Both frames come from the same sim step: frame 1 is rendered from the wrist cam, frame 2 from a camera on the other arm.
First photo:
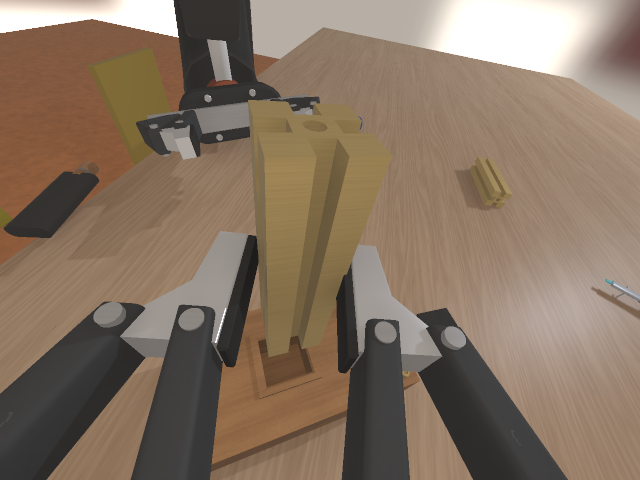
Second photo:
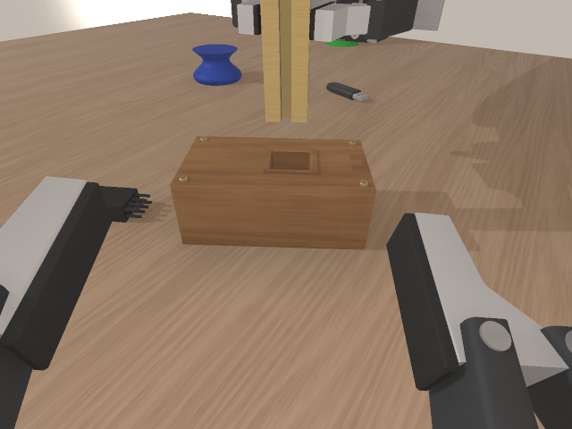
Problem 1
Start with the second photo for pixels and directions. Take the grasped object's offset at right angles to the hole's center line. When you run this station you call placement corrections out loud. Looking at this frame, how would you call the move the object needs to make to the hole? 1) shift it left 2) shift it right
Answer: 2
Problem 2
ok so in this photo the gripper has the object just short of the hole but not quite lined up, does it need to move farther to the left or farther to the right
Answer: farther to the right
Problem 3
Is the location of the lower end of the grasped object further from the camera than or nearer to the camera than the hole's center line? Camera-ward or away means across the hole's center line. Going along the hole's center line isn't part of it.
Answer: nearer
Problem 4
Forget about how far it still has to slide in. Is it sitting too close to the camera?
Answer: Yes
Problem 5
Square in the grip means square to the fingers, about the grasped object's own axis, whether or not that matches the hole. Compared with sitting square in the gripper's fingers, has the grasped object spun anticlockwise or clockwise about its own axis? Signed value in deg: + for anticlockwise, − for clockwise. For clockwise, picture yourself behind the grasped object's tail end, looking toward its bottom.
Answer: 17.5
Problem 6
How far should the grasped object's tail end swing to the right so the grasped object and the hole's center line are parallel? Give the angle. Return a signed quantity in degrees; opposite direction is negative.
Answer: 1.2
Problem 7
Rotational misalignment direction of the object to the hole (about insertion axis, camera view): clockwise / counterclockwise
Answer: clockwise
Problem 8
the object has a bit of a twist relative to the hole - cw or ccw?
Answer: cw
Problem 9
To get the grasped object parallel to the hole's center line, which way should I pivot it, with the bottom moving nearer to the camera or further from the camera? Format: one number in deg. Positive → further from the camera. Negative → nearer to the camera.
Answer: -0.1
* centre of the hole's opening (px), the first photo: [284, 355]
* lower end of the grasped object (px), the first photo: [289, 326]
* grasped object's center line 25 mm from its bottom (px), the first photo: [293, 294]
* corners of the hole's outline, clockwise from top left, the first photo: [257, 340], [299, 328], [312, 371], [266, 386]
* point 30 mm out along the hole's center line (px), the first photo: [286, 329]
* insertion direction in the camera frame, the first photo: [-0.13, 0.64, 0.75]
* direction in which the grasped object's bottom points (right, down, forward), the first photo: [-0.15, 0.65, 0.75]
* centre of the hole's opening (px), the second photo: [290, 159]
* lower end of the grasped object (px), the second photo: [287, 114]
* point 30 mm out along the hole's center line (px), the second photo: [292, 106]
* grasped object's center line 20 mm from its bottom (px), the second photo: [287, 73]
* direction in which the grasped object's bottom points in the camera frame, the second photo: [0.01, 0.80, 0.60]
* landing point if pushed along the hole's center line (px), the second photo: [287, 161]
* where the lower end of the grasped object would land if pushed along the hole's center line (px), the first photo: [287, 349]
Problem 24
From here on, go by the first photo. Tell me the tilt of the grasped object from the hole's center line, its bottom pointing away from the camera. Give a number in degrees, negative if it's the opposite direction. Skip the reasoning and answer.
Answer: -0.5
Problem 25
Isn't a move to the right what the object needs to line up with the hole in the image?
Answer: No
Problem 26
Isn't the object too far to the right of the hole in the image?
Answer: Yes
